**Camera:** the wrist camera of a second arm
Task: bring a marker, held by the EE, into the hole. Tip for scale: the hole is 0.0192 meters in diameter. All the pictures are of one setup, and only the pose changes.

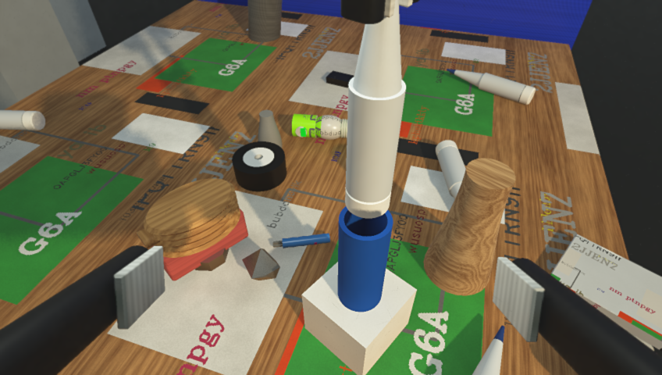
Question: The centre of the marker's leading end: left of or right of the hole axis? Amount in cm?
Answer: 0.00 cm
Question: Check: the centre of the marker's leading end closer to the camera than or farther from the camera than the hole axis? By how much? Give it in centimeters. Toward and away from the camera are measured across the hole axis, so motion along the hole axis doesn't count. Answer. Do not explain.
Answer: Closer, 0.01 cm
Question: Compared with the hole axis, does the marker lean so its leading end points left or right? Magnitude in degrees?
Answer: 0°
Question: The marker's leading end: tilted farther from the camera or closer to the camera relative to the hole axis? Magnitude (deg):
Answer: 0°
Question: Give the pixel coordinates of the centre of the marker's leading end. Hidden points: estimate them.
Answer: (367, 203)
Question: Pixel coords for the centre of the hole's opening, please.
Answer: (365, 219)
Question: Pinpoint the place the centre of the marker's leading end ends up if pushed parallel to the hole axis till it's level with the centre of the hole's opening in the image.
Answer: (365, 219)
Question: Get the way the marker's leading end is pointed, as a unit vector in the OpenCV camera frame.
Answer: [0.00, 0.72, 0.69]

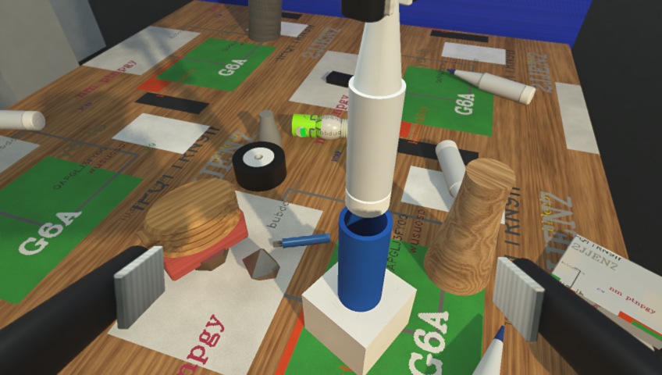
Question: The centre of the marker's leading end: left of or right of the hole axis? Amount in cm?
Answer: 0.00 cm
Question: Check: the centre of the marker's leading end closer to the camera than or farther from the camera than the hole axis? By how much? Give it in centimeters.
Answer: 0.00 cm
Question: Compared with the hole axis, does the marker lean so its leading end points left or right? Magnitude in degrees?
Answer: 0°
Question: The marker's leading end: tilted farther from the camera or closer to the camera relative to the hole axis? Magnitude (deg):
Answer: 0°
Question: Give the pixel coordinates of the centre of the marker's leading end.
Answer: (367, 203)
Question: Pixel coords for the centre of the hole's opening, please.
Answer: (365, 219)
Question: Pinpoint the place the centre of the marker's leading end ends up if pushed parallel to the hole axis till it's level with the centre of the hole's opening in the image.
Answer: (365, 219)
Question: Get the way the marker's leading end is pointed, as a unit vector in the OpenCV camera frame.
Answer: [0.00, 0.73, 0.69]

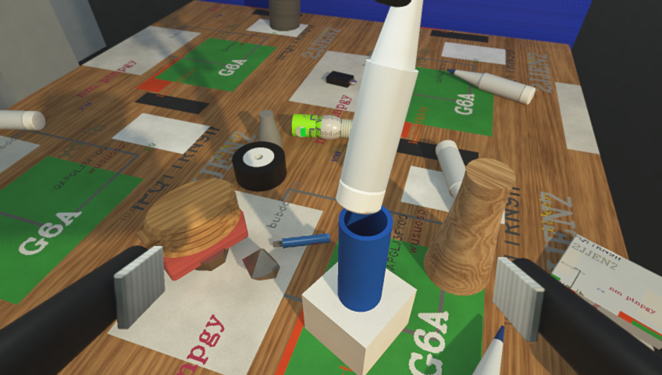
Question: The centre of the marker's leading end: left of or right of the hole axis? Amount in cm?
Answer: Left, 0.37 cm
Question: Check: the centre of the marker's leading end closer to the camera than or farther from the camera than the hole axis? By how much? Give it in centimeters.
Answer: Closer, 0.54 cm
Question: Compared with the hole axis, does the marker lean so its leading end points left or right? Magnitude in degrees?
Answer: Left, 9°
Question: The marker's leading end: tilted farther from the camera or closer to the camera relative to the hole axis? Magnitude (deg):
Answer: Closer, 20°
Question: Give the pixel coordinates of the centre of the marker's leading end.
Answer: (357, 204)
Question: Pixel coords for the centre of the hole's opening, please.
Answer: (365, 219)
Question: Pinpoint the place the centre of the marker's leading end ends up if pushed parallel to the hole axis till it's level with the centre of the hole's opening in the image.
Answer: (356, 228)
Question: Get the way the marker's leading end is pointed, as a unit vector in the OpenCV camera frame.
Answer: [-0.19, 0.89, 0.41]
